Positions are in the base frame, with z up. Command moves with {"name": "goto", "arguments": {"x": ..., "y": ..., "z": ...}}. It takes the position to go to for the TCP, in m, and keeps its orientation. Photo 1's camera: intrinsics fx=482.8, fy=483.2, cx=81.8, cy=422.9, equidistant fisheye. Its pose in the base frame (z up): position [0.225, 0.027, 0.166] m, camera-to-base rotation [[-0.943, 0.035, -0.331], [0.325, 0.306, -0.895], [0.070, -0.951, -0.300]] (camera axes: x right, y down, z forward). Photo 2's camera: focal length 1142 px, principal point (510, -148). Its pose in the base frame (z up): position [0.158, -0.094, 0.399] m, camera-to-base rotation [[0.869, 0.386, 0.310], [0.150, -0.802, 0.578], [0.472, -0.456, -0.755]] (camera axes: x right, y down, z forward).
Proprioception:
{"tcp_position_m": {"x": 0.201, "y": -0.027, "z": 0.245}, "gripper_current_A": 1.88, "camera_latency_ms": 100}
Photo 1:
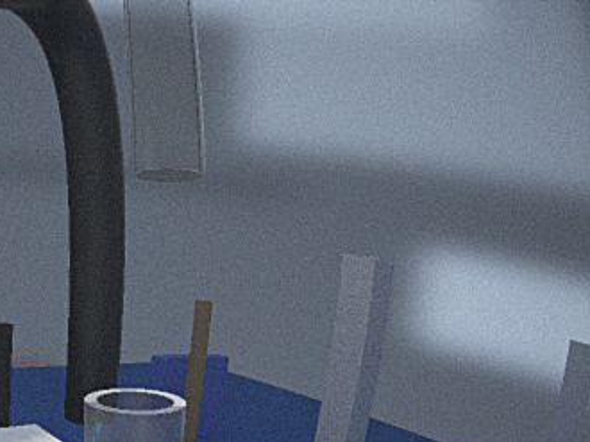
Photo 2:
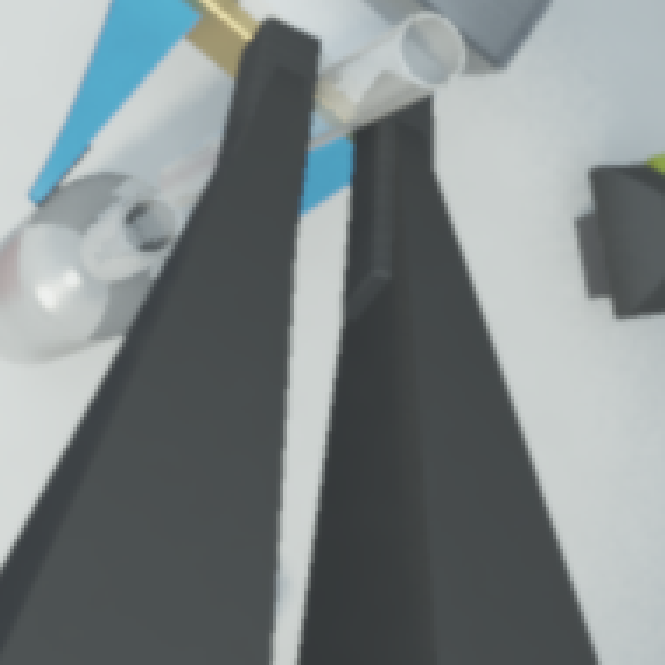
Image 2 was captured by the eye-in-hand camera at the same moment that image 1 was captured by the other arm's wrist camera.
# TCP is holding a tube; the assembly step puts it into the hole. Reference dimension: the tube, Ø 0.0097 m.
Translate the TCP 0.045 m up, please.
{"name": "goto", "arguments": {"x": 0.201, "y": -0.027, "z": 0.290}}
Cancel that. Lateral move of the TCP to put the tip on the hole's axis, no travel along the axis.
{"name": "goto", "arguments": {"x": 0.204, "y": -0.030, "z": 0.245}}
